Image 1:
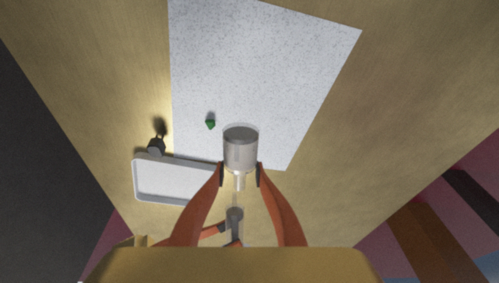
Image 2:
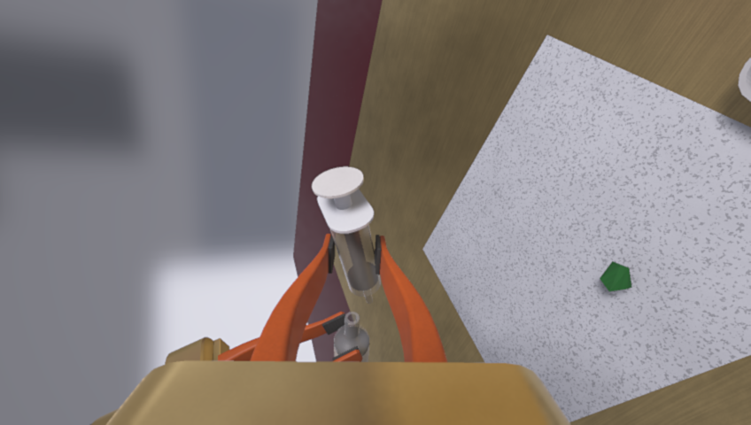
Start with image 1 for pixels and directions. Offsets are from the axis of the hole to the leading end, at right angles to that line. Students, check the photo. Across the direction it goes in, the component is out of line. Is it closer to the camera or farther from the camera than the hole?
Farther
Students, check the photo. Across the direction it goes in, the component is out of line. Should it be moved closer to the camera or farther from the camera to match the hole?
Closer
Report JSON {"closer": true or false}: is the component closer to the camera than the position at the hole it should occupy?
{"closer": false}
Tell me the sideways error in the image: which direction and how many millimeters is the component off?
Left, 5.0 mm
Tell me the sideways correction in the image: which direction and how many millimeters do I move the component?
Right, 5.0 mm
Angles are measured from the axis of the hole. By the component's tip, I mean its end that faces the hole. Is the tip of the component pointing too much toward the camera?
No
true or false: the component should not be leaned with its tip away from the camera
true
